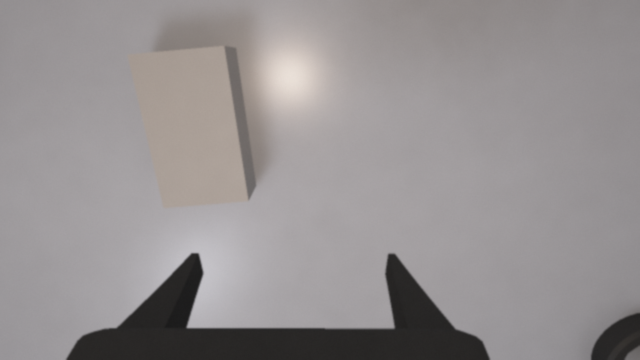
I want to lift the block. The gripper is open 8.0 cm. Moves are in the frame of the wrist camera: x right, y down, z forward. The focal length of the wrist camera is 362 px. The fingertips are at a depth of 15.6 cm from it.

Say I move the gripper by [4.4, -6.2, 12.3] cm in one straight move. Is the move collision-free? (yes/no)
yes

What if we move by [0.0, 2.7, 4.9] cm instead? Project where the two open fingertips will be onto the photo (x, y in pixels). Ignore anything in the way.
[229, 291] and [370, 291]

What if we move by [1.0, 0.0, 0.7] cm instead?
[229, 259] and [406, 259]

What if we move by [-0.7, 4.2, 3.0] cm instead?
[207, 331] and [362, 332]

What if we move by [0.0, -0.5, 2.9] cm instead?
[219, 239] and [376, 240]

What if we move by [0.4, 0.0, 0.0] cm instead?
[211, 262] and [396, 263]

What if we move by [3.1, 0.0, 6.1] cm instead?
[286, 239] and [419, 239]

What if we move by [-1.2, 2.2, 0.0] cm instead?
[174, 314] and [359, 314]

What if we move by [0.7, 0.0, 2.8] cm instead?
[233, 250] and [390, 250]
